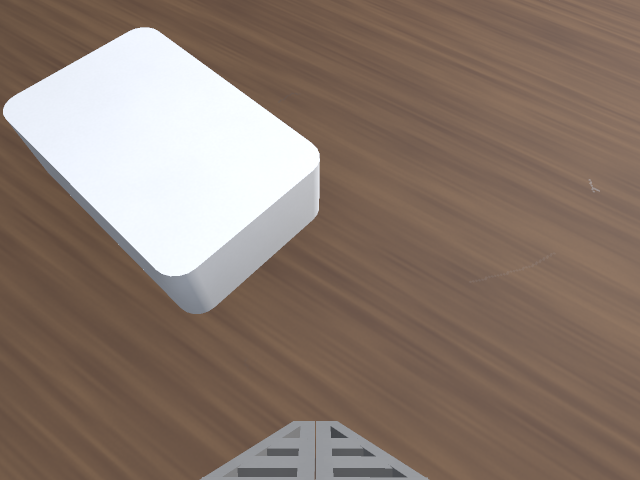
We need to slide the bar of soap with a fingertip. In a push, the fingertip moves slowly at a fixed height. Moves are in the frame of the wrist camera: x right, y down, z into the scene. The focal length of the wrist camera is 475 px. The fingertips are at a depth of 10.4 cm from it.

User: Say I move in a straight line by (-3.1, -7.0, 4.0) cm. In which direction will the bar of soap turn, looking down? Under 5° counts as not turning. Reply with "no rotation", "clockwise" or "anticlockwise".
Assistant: anticlockwise

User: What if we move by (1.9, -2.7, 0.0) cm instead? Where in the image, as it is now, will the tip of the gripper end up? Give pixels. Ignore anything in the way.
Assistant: (403, 318)
